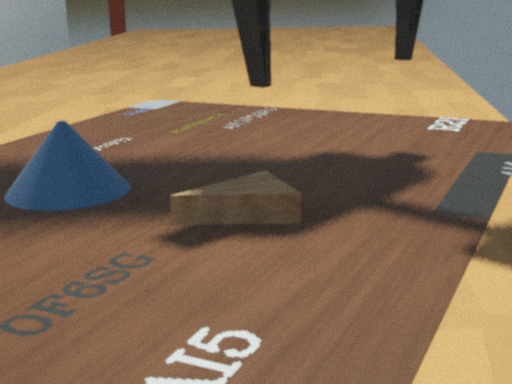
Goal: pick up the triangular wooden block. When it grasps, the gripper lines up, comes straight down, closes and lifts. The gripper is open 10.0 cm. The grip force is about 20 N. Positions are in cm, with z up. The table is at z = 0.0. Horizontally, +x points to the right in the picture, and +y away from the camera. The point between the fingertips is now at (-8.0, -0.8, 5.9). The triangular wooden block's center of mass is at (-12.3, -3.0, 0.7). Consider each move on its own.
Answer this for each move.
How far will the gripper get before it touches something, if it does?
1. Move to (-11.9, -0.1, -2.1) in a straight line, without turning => About 5.2 cm
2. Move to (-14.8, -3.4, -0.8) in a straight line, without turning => About 8.7 cm
